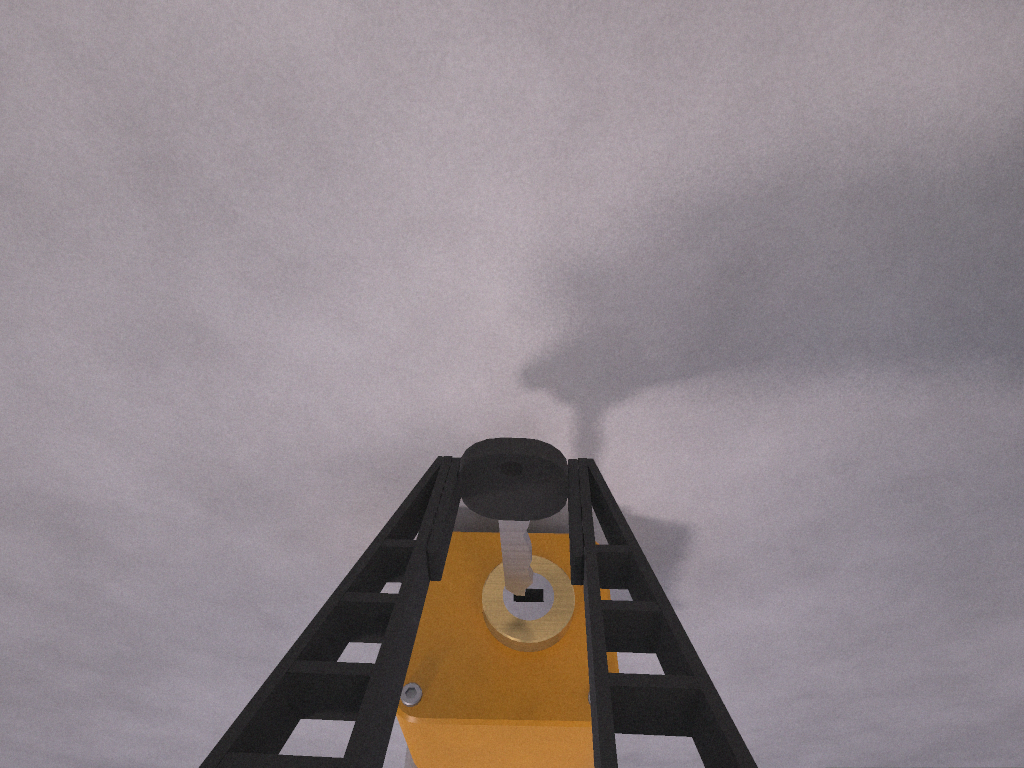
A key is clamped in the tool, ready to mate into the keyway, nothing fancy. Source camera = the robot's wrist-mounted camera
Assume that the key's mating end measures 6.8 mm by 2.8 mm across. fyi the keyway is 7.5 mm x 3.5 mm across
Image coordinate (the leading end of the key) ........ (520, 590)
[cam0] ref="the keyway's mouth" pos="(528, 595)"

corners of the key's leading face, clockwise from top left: (516, 584), (525, 584), (525, 595), (516, 595)
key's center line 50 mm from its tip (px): (511, 450)
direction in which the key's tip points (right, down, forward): [0.04, 0.73, 0.68]
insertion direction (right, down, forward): [0.00, 0.73, 0.68]
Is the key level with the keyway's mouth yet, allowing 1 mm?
no
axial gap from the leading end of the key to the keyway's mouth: 8.9 mm
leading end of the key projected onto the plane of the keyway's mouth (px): (520, 608)
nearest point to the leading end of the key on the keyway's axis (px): (529, 577)
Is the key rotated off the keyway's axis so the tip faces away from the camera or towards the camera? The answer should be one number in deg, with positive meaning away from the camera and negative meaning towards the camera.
0
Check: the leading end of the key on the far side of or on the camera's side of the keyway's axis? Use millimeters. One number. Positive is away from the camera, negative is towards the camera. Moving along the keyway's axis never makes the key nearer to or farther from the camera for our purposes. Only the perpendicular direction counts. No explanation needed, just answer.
-3.4
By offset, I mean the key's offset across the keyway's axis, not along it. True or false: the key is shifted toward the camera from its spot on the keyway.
True
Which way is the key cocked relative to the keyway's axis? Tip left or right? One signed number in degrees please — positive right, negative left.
3
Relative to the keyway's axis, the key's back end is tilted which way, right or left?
left
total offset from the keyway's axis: 3.9 mm
